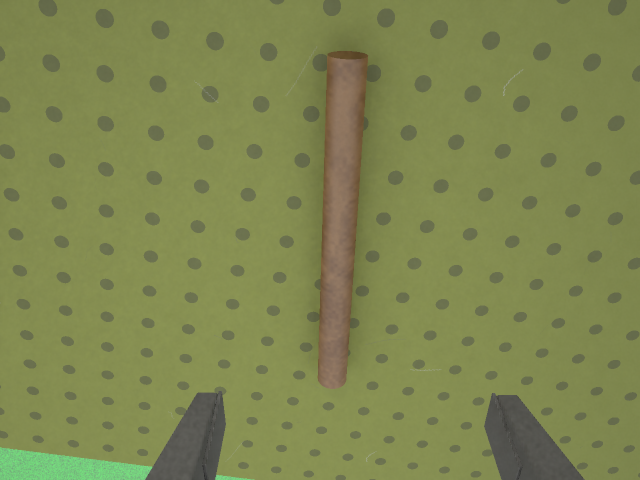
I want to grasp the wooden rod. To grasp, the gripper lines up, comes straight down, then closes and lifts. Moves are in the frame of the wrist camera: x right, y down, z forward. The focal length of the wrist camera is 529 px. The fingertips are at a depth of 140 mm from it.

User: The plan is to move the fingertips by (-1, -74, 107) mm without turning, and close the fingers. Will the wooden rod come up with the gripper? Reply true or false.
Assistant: true

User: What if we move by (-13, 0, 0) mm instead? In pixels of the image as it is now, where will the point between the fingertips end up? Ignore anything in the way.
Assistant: (308, 408)

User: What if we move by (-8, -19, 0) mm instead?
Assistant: (326, 338)
